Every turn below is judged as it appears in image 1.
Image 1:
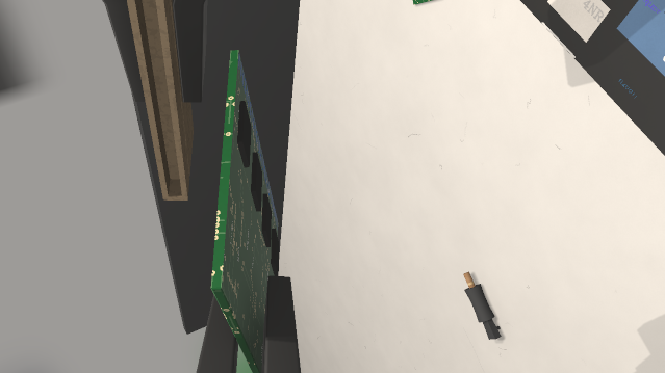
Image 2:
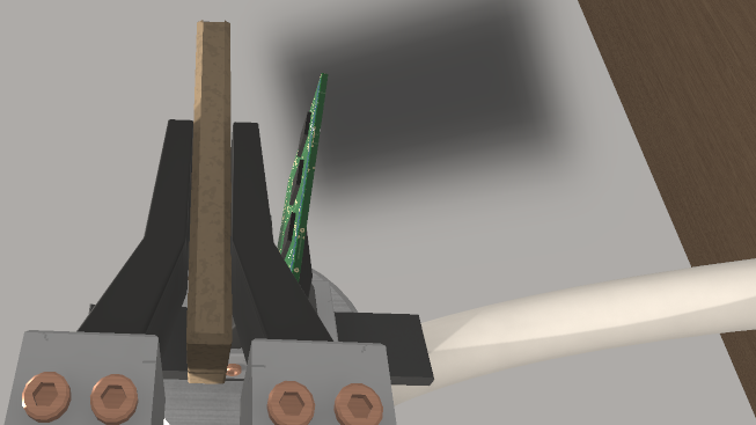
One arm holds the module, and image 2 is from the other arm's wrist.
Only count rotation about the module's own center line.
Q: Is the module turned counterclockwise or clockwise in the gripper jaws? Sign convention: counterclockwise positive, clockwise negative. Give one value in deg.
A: +11
